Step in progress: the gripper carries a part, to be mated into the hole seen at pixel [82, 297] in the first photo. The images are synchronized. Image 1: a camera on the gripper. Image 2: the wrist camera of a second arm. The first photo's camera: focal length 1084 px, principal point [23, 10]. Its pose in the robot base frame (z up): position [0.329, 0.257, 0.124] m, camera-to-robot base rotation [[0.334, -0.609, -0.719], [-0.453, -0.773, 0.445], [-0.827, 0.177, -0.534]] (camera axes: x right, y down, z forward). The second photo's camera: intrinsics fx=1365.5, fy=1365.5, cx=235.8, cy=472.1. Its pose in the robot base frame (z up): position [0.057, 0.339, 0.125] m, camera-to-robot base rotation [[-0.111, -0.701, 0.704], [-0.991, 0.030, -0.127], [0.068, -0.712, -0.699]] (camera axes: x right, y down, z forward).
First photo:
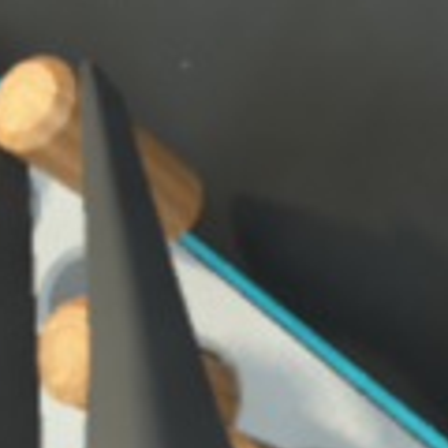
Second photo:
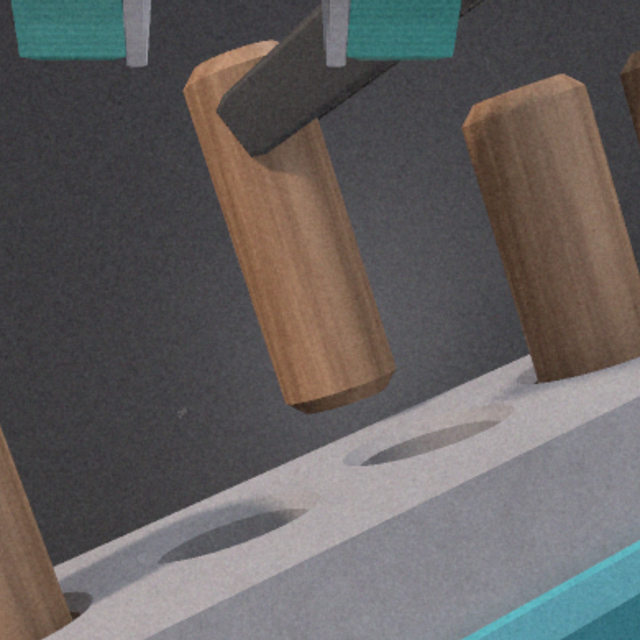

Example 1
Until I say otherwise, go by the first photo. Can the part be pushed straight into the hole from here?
Not yet. Shift the part 21.1 mm down in the image and 8.6 mm away from the camera. Then guide it straight in.
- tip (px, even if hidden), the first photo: [167, 204]
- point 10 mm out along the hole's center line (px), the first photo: [50, 281]
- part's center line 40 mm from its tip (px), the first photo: [41, 110]
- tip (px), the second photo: [345, 400]
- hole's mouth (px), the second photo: [427, 434]
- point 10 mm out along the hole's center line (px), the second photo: [400, 349]
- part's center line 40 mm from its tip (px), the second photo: [246, 92]
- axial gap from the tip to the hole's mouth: 3.4 mm
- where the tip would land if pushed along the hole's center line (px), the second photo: [353, 425]
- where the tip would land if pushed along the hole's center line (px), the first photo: [177, 211]
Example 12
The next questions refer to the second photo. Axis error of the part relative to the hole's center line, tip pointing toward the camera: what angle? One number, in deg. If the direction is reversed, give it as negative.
2
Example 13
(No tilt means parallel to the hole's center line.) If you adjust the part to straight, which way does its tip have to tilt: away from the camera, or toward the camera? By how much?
Away from the camera, 2 degrees
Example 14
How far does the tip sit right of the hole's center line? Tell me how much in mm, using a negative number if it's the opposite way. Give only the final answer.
-7.9
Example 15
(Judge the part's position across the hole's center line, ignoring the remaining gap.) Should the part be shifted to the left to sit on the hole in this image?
No
